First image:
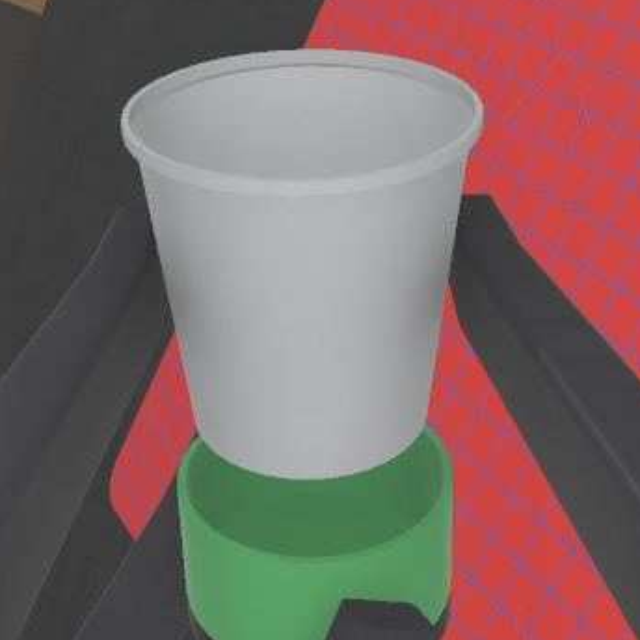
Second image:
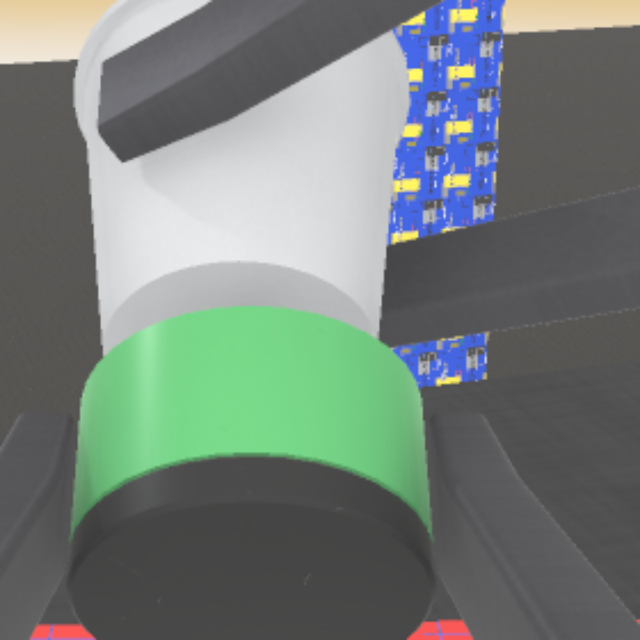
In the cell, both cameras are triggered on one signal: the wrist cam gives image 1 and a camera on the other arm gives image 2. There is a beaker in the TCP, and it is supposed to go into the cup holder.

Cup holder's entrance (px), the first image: [314, 470]
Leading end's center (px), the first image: [310, 408]
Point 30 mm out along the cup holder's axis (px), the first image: [308, 309]
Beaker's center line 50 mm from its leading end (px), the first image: [302, 115]
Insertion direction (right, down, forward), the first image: [0.03, 0.91, 0.42]
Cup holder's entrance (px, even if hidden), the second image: [251, 416]
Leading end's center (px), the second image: [239, 354]
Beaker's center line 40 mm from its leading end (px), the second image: [241, 147]
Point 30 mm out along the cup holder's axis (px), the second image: [251, 247]
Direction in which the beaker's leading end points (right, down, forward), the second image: [0.00, 0.80, -0.61]
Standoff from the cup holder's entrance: 11.0 mm
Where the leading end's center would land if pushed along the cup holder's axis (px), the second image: [239, 419]
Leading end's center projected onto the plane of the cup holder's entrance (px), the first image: [312, 464]

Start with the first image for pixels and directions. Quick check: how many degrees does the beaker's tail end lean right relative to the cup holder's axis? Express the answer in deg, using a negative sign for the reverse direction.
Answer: 0

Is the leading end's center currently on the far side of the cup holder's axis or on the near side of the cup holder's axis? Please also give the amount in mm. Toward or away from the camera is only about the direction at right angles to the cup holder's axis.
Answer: Far side, 1.6 mm

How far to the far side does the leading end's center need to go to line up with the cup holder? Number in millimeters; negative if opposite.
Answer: -1.6
